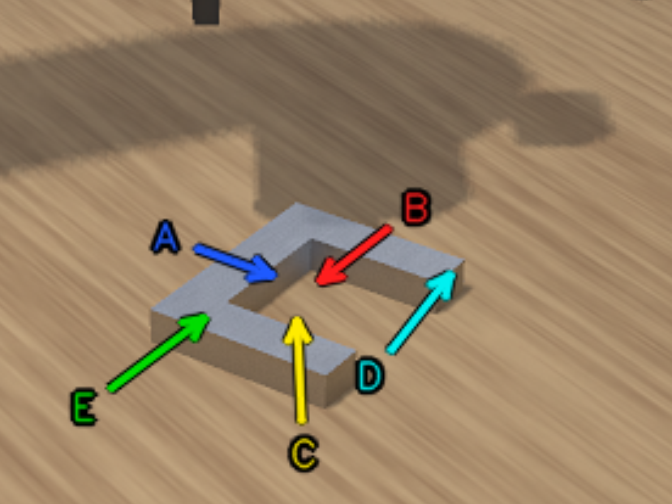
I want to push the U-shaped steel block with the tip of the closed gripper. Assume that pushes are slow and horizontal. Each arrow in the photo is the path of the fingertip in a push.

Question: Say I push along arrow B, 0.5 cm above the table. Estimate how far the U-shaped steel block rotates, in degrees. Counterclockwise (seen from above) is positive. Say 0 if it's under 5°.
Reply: 0
